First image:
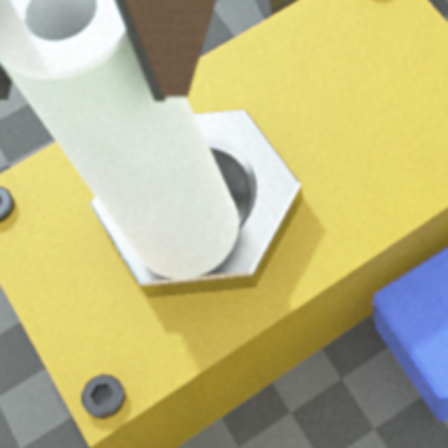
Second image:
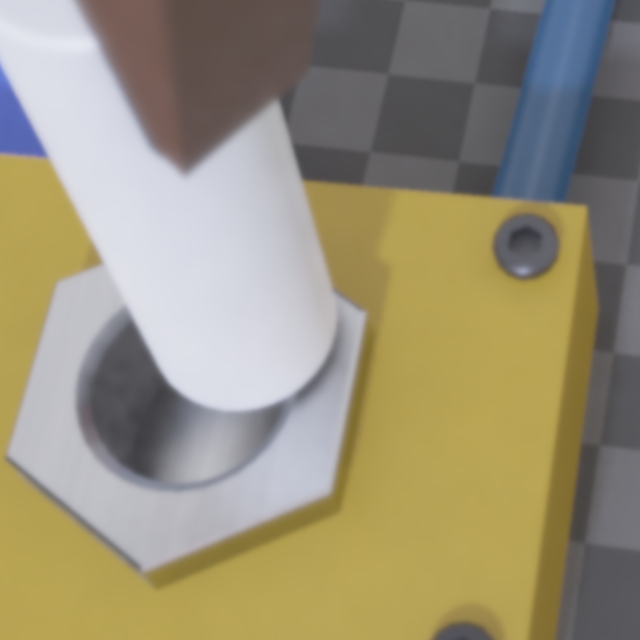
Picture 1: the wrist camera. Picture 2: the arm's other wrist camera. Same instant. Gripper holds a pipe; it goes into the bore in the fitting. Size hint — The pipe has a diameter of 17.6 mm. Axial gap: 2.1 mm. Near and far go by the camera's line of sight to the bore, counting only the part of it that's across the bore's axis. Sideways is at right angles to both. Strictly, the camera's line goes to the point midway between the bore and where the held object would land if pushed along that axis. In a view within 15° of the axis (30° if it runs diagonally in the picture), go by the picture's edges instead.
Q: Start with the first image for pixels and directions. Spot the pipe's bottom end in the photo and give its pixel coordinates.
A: [185, 228]

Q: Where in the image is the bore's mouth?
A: [195, 192]

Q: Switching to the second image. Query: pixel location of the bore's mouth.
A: [187, 382]

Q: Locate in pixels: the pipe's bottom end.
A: [244, 321]

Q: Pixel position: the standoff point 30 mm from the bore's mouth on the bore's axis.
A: [104, 248]

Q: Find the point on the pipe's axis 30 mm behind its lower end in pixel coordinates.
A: [188, 180]

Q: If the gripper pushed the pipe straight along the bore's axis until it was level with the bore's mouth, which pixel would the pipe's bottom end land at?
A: [248, 330]

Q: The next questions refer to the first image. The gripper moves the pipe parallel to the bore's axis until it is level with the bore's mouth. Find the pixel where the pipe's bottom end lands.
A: [188, 233]

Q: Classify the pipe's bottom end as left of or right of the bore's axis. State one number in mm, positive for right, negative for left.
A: -3.7

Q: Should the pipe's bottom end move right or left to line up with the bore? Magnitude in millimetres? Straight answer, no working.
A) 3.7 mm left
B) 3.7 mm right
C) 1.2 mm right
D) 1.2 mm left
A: B

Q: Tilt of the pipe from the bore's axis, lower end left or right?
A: Right

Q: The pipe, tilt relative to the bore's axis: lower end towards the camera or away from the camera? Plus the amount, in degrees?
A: Away, 1 degree

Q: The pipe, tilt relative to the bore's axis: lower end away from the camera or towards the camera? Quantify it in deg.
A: Away, 1 degree

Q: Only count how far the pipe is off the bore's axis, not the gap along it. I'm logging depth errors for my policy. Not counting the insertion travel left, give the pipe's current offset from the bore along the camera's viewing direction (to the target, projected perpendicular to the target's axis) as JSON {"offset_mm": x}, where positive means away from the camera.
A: {"offset_mm": -6.5}

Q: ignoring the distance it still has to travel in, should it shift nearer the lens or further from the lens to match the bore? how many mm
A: further from the lens, 6.5 mm
